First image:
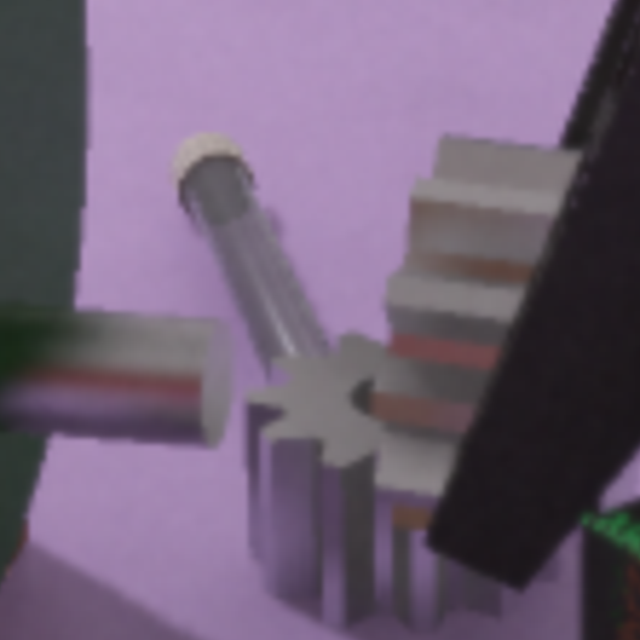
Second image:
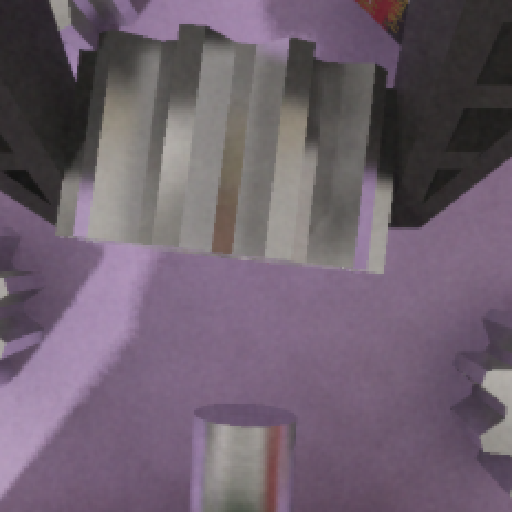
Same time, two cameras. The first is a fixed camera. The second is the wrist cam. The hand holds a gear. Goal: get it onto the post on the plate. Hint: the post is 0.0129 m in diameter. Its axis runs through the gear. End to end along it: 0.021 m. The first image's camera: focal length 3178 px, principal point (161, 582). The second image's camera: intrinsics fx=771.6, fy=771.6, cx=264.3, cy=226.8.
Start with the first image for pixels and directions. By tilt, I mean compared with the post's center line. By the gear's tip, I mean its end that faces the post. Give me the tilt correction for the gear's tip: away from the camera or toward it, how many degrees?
Toward the camera, 2°

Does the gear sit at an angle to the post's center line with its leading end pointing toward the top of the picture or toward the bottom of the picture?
up

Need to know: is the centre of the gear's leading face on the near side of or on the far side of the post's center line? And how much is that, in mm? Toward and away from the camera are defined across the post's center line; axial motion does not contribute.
0.9 mm to the far side

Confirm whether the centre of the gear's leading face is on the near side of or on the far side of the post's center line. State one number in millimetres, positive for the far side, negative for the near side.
0.9
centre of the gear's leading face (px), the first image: (423, 331)
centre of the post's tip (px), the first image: (218, 384)
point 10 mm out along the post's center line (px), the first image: (317, 392)
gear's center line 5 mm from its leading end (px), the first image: (474, 338)
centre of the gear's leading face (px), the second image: (221, 255)
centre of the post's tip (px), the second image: (245, 414)
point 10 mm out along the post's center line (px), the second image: (249, 334)
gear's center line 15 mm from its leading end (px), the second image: (235, 131)
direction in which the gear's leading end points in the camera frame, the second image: [-0.11, 0.99, -0.06]
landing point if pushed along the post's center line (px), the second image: (211, 423)
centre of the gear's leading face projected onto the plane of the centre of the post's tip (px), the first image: (226, 316)
